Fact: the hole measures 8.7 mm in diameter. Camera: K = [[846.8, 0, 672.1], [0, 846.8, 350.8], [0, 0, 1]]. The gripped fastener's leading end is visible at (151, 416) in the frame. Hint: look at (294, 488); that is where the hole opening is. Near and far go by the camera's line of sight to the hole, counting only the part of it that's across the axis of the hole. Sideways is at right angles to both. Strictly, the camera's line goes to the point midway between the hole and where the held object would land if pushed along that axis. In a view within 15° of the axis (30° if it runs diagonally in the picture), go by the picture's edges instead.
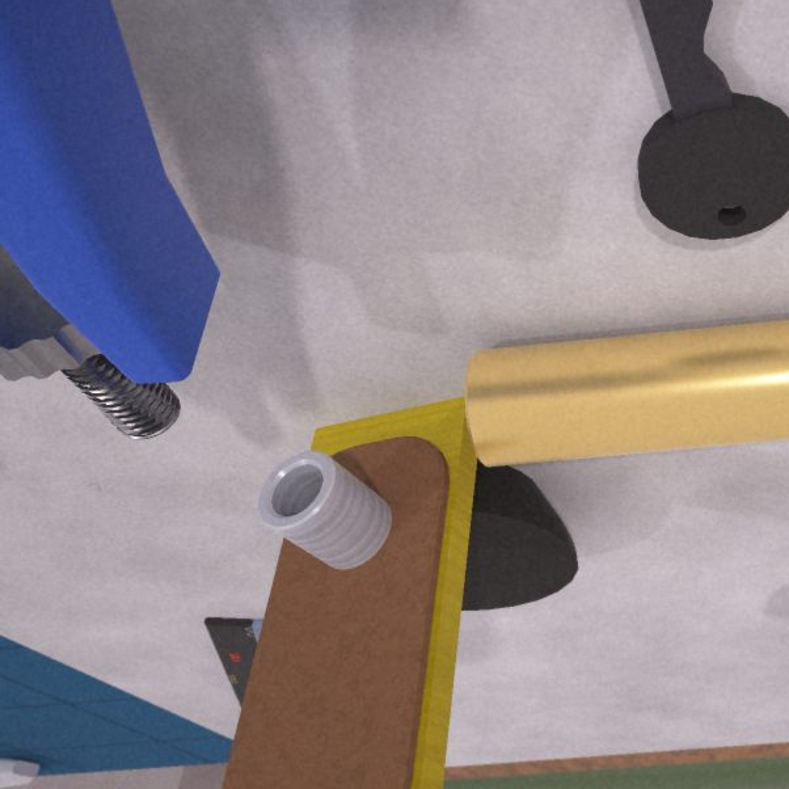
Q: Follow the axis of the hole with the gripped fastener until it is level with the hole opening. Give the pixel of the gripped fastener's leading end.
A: (257, 487)
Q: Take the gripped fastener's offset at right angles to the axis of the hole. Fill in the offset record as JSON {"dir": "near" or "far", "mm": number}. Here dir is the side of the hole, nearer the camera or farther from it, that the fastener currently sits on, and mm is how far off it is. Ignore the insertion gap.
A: {"dir": "far", "mm": 6.5}
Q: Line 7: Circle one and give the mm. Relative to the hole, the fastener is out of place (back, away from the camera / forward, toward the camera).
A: Back, away from the camera, 6.5 mm
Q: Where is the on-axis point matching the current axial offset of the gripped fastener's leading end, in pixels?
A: (192, 415)
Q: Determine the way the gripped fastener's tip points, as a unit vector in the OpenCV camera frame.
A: [0.00, 0.61, 0.79]
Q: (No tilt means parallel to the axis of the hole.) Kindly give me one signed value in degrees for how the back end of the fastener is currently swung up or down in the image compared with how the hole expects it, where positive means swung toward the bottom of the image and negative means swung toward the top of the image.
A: -9.7°
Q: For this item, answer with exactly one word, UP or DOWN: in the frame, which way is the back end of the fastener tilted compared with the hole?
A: UP
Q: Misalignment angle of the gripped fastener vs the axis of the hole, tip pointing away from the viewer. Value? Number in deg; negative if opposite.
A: 13.1
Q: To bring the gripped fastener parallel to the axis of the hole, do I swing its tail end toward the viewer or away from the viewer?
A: Away
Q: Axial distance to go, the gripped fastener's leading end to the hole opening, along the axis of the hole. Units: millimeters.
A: 21.5 mm
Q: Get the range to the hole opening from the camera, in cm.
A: 14.2 cm
